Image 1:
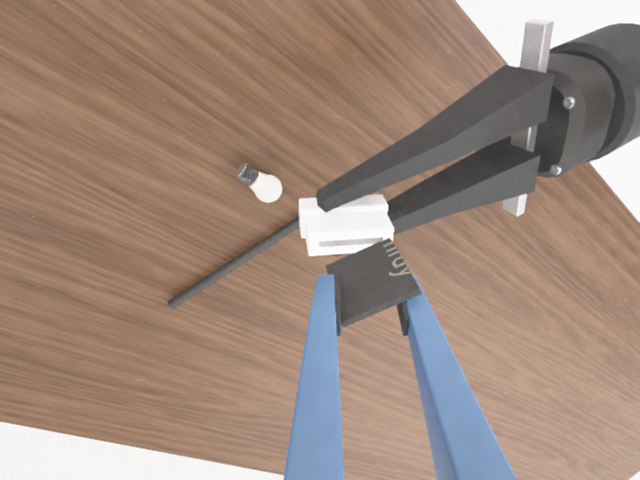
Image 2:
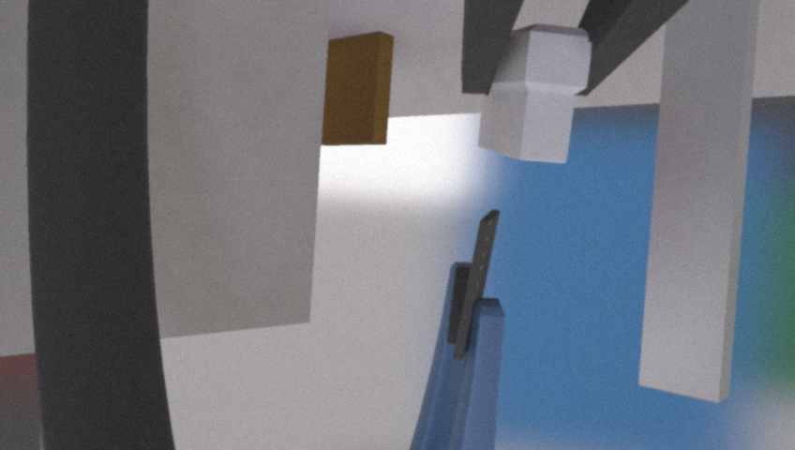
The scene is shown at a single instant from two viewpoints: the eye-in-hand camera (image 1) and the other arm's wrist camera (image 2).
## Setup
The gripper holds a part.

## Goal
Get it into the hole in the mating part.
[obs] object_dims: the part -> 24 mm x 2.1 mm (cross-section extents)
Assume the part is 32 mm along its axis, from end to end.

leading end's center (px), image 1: (358, 253)
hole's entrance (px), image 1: (351, 242)
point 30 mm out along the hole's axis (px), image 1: (367, 292)
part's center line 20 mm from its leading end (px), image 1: (371, 285)
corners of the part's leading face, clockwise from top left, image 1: (325, 265), (389, 236), (391, 241), (327, 269)
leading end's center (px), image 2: (490, 214)
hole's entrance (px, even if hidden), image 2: (517, 154)
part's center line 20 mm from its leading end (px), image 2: (474, 296)
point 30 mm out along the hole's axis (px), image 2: (502, 280)
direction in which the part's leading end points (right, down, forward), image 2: [0.17, -0.97, -0.16]
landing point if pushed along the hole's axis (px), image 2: (498, 153)
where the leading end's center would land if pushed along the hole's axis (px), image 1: (350, 231)
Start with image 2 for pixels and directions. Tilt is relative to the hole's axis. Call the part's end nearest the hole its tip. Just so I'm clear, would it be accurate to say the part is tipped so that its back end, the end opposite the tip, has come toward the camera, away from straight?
Yes
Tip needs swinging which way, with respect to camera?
Toward the camera.
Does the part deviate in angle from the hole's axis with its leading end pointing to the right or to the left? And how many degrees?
5 degrees right
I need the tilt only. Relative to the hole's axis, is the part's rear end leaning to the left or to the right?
left
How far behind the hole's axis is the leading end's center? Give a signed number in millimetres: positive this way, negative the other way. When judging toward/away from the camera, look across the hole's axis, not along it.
-1
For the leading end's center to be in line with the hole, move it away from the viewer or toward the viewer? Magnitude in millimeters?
1 mm away
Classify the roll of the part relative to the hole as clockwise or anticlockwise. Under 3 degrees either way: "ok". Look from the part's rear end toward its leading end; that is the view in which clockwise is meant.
anticlockwise
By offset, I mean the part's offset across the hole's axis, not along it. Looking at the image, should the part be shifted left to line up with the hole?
No
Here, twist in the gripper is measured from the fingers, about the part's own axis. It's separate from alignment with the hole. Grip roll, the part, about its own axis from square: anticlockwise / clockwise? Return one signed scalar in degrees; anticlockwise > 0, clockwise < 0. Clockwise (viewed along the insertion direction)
+24
